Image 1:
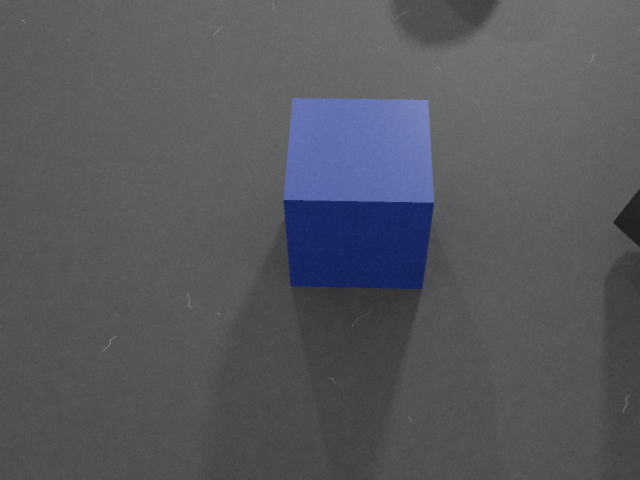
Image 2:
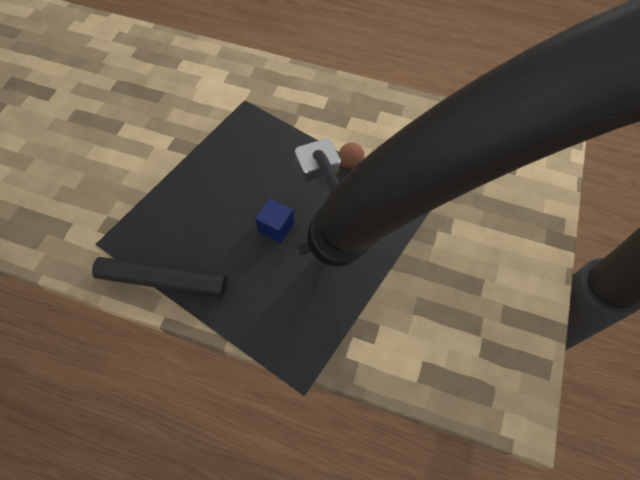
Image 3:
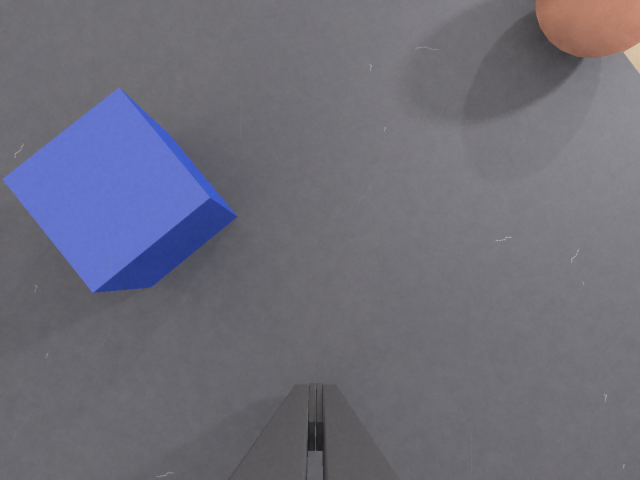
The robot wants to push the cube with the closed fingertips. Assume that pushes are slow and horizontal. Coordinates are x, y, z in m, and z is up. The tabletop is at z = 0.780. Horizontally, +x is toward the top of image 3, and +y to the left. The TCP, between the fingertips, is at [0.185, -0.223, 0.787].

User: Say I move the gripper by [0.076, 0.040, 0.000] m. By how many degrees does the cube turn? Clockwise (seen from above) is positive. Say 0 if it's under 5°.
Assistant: -22

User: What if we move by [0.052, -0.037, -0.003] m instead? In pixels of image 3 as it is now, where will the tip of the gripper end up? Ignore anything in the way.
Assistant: [415, 247]
